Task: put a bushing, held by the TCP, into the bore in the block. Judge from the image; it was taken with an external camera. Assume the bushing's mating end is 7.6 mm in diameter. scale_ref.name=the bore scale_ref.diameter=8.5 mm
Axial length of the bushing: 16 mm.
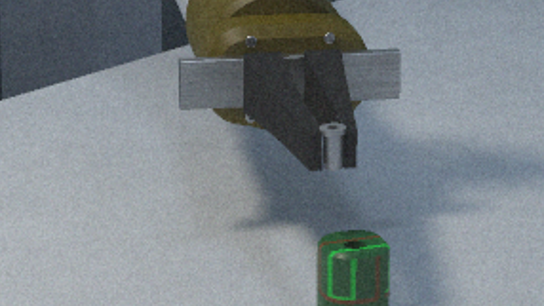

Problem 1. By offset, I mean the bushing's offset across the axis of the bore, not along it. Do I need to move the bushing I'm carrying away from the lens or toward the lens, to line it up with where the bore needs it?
I need to move it toward the lens.
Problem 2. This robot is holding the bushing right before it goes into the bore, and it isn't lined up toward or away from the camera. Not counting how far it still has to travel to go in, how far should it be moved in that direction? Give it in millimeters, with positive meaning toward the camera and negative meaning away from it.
+11 mm
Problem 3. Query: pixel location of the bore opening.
(355, 244)
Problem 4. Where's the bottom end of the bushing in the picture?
(333, 167)
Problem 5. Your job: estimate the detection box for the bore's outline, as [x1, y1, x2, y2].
[344, 240, 366, 248]
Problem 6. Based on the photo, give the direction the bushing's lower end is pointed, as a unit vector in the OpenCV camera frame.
[0.00, 0.97, 0.26]
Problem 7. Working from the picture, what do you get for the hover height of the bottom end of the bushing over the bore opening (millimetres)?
28 mm
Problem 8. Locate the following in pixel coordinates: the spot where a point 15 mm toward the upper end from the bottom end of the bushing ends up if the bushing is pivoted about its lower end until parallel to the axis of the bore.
(334, 129)
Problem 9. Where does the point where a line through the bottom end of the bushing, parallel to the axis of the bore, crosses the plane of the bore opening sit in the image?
(333, 235)
